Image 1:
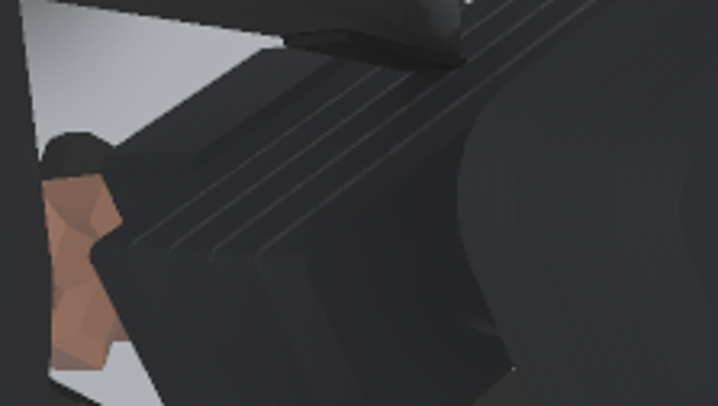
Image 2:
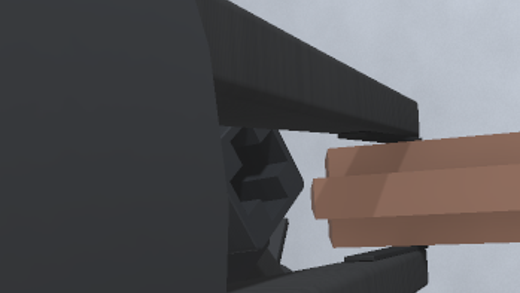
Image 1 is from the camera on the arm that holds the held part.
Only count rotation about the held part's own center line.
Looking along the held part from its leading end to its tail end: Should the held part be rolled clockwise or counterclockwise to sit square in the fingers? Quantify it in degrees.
29° counterclockwise
